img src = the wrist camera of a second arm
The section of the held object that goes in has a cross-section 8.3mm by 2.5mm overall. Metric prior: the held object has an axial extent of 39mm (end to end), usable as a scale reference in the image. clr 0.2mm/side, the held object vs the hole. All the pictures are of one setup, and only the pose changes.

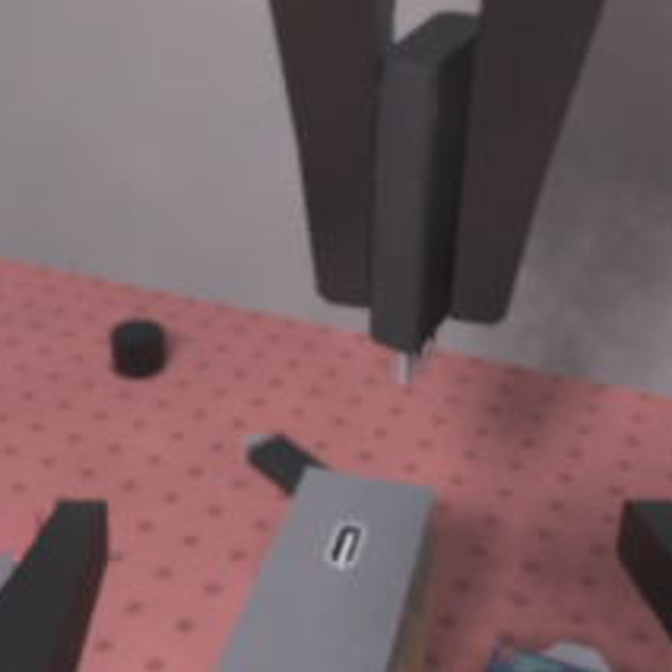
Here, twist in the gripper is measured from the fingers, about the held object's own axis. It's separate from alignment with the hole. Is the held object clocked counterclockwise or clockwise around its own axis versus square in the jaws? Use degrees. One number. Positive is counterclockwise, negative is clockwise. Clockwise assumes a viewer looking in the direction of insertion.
-17
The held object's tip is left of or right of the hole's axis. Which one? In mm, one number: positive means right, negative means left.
7.2
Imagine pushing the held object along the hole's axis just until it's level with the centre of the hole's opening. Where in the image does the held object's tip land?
(396, 565)

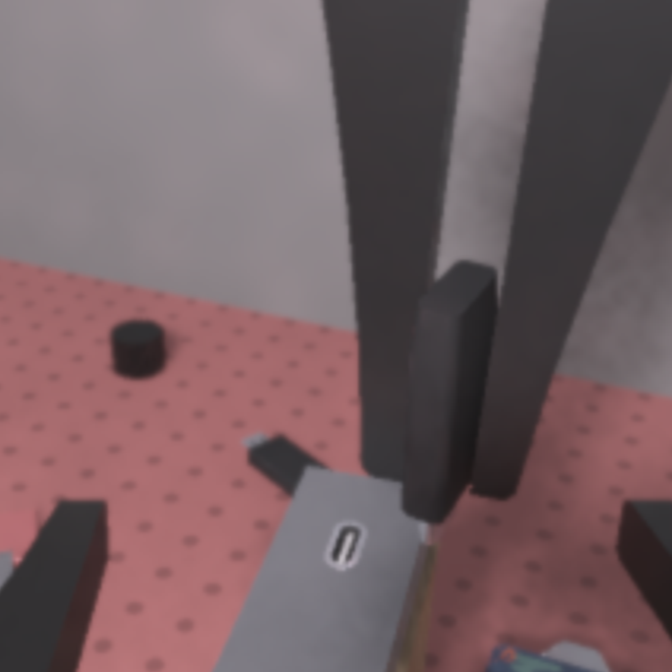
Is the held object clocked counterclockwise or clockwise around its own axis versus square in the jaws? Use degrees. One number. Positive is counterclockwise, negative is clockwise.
-16
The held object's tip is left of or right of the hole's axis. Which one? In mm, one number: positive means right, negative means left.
12.6
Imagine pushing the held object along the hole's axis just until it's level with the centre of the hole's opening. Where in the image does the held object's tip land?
(436, 538)

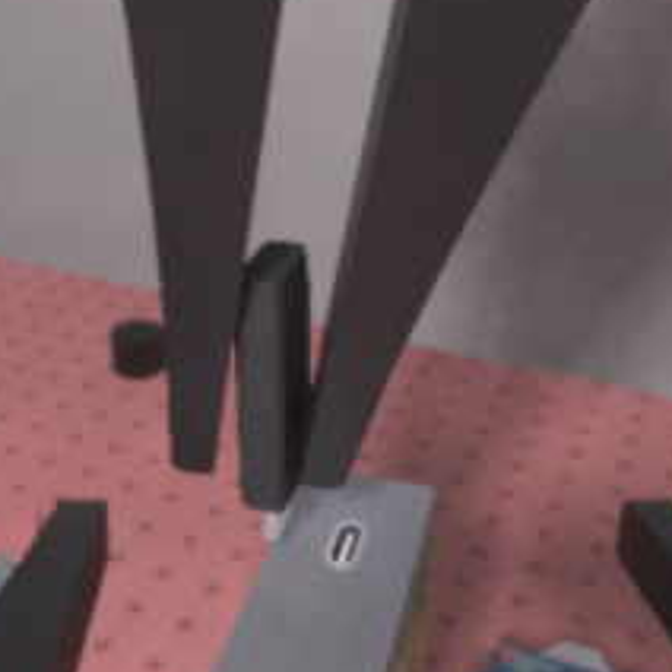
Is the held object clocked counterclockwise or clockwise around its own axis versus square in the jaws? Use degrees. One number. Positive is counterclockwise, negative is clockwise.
-17
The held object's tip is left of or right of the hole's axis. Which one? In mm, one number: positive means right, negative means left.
-9.7
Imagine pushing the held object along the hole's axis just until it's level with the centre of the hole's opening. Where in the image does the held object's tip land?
(277, 544)

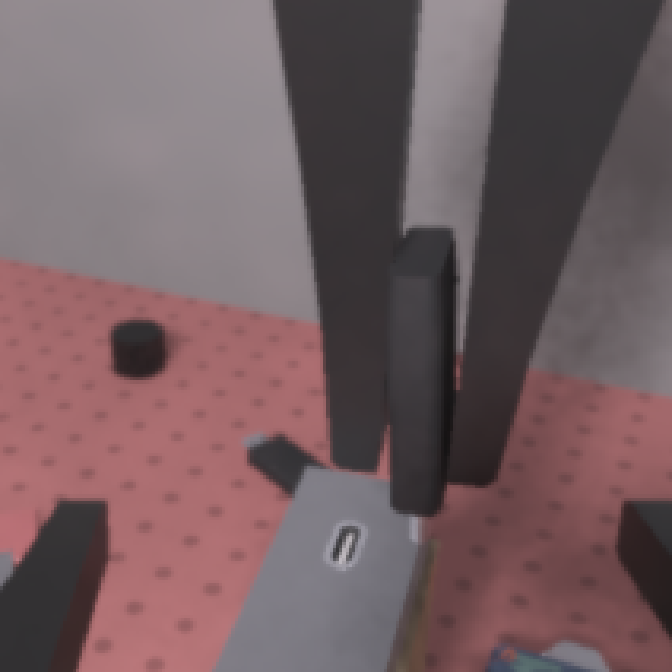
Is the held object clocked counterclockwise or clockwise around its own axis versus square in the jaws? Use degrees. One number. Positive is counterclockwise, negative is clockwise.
-5
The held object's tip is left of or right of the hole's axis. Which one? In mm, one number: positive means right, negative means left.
10.3
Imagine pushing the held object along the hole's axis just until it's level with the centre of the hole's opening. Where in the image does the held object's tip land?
(418, 573)

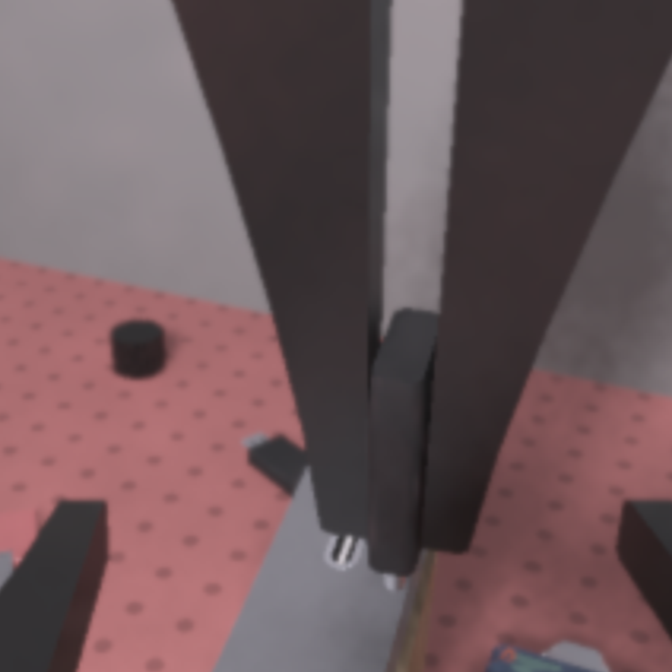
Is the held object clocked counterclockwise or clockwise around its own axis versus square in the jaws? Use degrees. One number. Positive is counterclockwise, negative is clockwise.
-3
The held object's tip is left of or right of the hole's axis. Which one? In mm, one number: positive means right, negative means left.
7.6
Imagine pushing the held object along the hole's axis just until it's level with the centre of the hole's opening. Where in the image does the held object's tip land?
(399, 573)

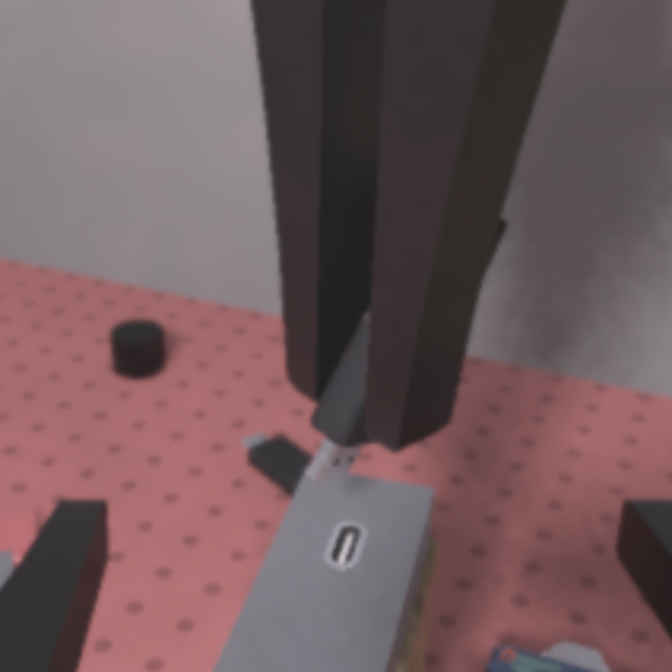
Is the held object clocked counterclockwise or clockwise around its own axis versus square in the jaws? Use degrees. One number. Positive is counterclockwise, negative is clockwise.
12
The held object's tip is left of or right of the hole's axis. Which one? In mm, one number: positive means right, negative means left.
-3.2
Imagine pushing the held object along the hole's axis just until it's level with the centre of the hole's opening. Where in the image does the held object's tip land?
(323, 552)

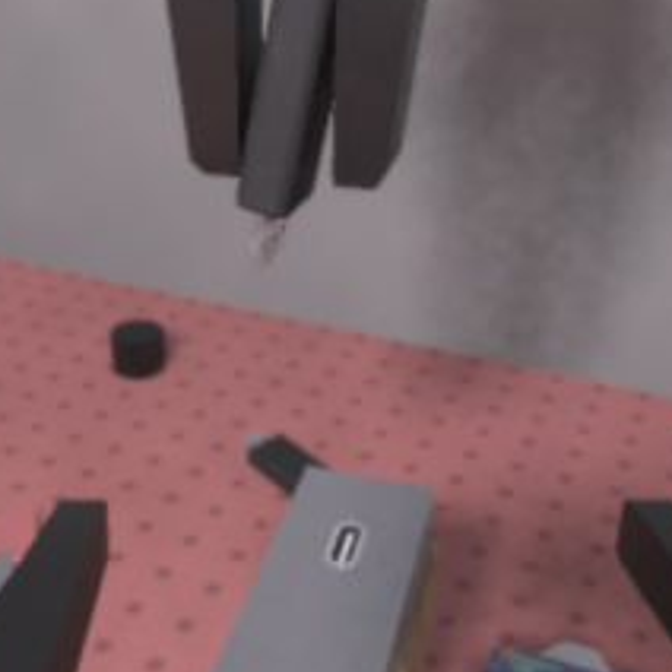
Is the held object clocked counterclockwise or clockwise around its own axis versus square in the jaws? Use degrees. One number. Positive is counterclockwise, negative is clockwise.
1
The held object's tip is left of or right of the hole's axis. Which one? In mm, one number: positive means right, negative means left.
-11.4
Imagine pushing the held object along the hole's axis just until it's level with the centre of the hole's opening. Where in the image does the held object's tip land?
(265, 536)

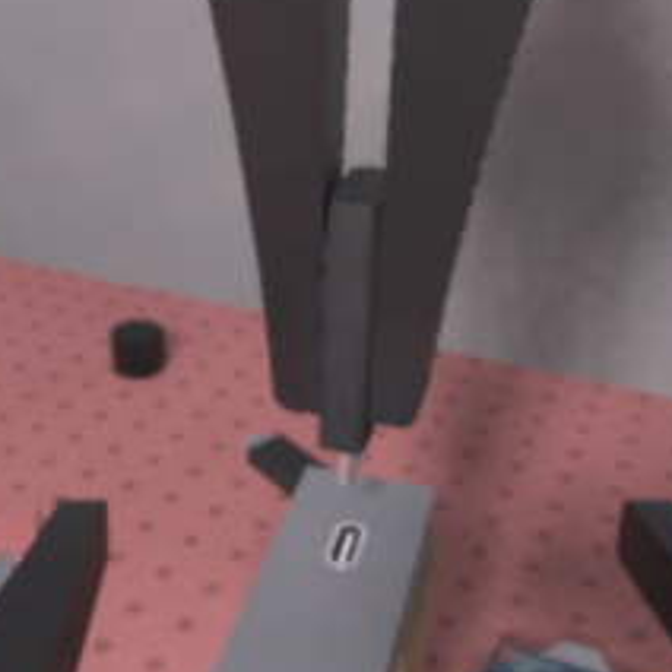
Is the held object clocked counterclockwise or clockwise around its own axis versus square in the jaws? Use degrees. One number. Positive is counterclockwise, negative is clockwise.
0
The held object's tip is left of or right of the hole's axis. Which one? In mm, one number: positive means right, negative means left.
0.0
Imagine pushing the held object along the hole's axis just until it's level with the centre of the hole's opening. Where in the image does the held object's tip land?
(346, 544)
